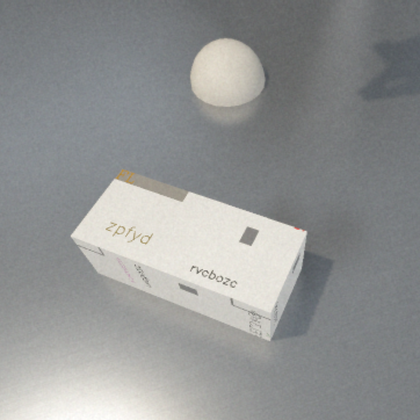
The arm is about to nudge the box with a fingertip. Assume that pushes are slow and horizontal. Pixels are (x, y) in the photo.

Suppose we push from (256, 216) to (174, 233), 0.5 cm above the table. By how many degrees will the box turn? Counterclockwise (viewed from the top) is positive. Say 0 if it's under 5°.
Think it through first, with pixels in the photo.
In the photo, it goes mostly left.
The center of mass is at (195, 253). Projected to the push's height, it's at (199, 267).
The push's line passes above the center of mass.
Pushing left, above the center of mass, turns it counterclockwise.
Answer: 17
